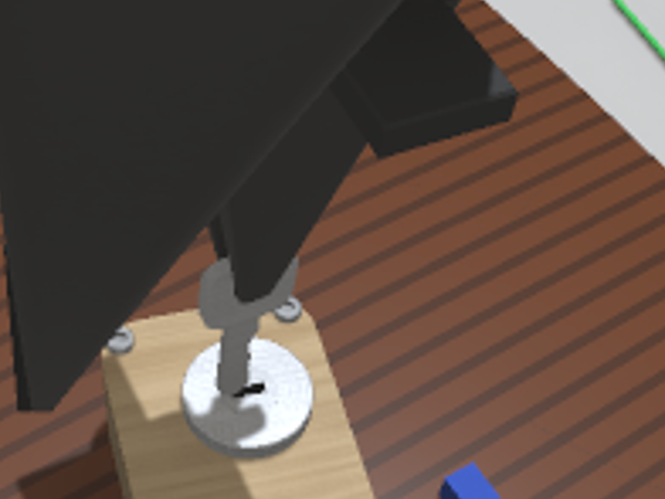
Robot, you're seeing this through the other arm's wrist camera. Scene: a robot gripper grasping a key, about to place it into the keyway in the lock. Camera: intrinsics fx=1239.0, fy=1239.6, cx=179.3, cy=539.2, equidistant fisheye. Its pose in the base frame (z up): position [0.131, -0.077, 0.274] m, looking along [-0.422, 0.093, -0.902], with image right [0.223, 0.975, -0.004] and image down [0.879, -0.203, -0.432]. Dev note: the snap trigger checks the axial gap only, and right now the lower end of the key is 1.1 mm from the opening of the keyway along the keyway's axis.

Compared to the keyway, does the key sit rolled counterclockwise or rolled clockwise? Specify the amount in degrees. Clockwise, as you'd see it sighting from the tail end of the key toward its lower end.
Can't tell exactly from this view: probably between 10° clockwise and 18° counterclockwise. I'd look again from closer, or from another side.
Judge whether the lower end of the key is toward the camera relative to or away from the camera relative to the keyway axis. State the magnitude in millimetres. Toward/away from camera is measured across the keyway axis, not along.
Toward, 1 mm
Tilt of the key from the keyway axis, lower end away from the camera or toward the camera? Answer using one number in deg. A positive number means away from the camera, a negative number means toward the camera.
2
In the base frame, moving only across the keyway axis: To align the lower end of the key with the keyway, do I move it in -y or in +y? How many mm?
+y, 4 mm
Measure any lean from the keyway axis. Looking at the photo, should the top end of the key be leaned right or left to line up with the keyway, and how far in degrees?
Left, 3°
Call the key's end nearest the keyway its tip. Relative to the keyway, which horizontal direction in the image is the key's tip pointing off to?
Left
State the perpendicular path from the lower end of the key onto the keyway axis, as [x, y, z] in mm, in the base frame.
[0.2, 3.7, 0.0]
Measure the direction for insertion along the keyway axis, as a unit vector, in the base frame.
[0.00, 0.00, -1.00]
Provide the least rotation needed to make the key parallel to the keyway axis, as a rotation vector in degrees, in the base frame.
[2, -2, 0]
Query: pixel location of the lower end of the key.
[232, 389]
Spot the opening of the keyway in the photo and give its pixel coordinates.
[248, 390]
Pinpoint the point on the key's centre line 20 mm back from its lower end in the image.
[239, 341]
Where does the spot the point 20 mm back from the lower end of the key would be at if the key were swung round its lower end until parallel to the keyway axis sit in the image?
[235, 339]
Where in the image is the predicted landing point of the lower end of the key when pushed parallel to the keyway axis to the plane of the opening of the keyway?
[231, 392]
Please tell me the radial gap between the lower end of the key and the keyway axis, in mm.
4 mm
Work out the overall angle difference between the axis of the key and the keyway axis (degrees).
3°
